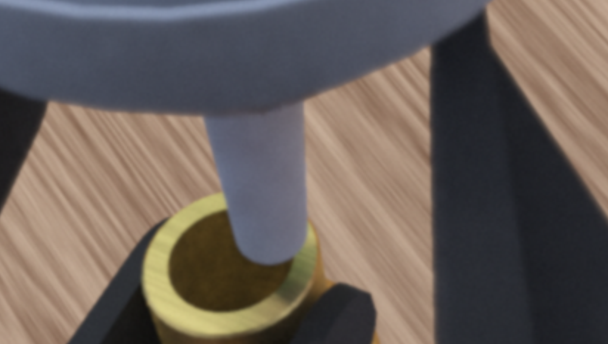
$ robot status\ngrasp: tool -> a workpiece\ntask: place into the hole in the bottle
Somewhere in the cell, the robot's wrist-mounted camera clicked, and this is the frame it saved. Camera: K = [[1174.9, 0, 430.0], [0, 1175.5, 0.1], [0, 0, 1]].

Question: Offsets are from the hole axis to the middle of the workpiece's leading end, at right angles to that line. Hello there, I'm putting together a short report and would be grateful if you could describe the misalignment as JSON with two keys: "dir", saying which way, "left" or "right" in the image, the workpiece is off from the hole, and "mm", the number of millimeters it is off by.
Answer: {"dir": "right", "mm": 6}
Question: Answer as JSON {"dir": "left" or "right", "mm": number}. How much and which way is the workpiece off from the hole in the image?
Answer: {"dir": "right", "mm": 6}
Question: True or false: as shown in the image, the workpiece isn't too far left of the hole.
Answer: True
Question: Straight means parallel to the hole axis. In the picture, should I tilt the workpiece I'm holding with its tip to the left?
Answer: No
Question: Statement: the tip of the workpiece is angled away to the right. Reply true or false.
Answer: false
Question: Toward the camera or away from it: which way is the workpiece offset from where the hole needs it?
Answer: Toward
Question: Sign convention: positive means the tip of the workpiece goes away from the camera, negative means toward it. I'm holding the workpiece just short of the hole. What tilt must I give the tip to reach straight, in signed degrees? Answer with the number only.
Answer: -9
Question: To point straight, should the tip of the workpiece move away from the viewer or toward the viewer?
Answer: toward
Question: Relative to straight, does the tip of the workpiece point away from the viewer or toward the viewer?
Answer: away
